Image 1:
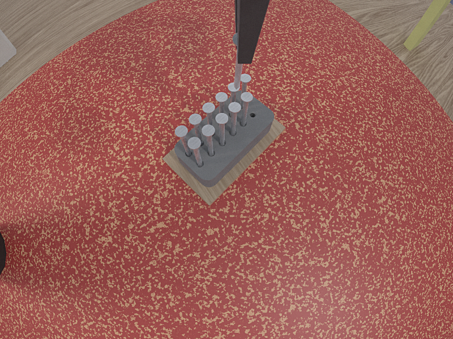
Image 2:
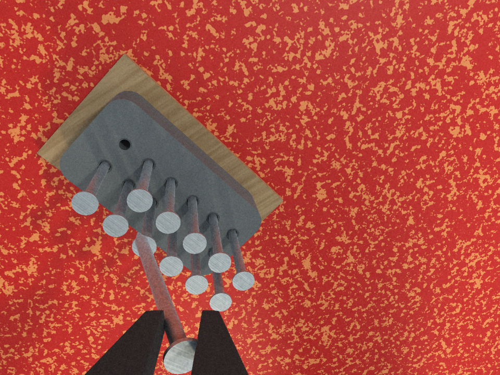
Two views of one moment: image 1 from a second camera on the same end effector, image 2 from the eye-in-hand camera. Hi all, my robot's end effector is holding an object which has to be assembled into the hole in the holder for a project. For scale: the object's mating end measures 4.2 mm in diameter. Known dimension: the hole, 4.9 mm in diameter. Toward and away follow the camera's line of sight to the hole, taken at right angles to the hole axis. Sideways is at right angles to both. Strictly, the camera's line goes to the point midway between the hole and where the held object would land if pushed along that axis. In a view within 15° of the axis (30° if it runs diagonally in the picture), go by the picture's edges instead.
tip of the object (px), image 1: (236, 89)
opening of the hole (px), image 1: (252, 114)
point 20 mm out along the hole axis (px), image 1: (255, 102)
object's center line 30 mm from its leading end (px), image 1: (238, 69)
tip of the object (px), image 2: (138, 232)
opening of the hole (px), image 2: (124, 145)
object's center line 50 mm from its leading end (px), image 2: (171, 321)
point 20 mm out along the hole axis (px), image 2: (118, 159)
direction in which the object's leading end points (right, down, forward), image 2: [-0.39, -0.35, 0.85]
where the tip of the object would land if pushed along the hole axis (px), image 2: (148, 182)
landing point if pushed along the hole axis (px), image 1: (233, 123)

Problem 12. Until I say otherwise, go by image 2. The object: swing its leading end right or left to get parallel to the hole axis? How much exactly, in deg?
right, 14°

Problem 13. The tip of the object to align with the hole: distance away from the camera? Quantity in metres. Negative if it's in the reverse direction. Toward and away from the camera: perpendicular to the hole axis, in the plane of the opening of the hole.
-0.0134

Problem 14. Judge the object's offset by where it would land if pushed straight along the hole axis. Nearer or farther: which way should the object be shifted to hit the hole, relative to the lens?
Nearer

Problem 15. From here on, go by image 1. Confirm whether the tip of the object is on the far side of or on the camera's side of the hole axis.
camera's side

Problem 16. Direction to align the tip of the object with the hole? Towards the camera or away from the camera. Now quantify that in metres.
away, 0.0121 m
